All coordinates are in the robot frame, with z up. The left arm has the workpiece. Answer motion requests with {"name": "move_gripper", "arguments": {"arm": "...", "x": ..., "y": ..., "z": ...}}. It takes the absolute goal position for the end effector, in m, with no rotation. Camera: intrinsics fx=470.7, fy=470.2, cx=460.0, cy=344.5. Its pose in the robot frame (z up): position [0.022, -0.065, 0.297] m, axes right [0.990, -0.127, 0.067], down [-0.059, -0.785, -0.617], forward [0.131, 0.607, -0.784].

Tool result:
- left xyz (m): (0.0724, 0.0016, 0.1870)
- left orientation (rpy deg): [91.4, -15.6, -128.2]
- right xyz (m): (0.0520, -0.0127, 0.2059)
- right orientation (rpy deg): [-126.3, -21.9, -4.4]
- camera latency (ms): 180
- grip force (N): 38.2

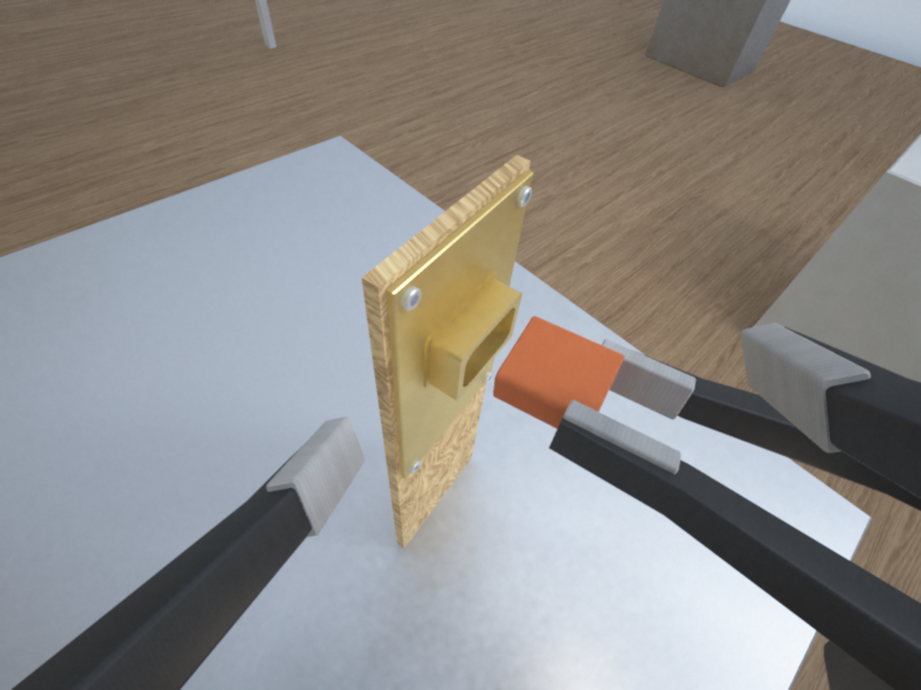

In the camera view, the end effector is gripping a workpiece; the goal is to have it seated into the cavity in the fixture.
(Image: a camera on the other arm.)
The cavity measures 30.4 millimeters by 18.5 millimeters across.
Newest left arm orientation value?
[91.4, -15.6, -128.2]
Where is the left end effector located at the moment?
(0.0724, 0.0016, 0.1870)
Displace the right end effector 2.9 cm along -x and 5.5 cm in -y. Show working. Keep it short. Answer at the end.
Now at (0.0520, -0.0127, 0.2059)
Move by (-0.0290, -0.0550, 0.0000)
x: 0.0520 - 0.0290 = 0.0230
y: -0.0127 - 0.0550 = -0.0677
z: 0.2059 + 0.0000 = 0.2059
Final answer: {"name": "move_gripper", "arguments": {"arm": "right", "x": 0.0230, "y": -0.0677, "z": 0.2059}}
